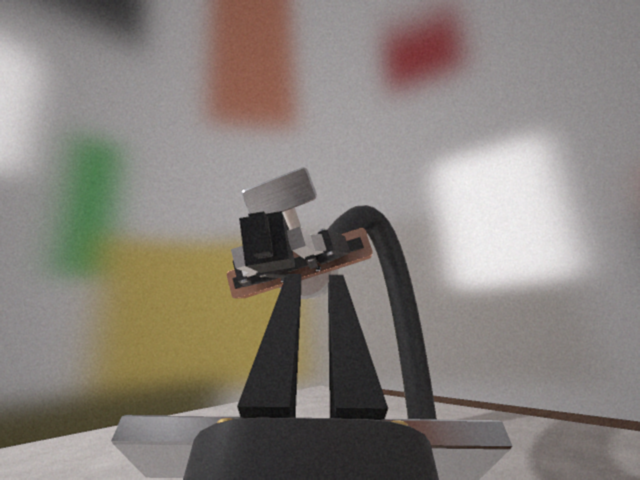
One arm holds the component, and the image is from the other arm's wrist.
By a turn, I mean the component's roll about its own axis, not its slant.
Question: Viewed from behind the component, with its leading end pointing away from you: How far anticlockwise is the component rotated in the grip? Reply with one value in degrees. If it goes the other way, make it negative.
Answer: 7.7
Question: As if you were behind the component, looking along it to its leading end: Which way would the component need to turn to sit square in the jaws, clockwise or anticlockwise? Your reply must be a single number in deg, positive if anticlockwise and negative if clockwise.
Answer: -7.7
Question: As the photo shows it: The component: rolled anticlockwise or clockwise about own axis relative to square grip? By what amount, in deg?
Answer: 7.7° clockwise
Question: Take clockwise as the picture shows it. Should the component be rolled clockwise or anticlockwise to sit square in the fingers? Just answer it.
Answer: Anticlockwise
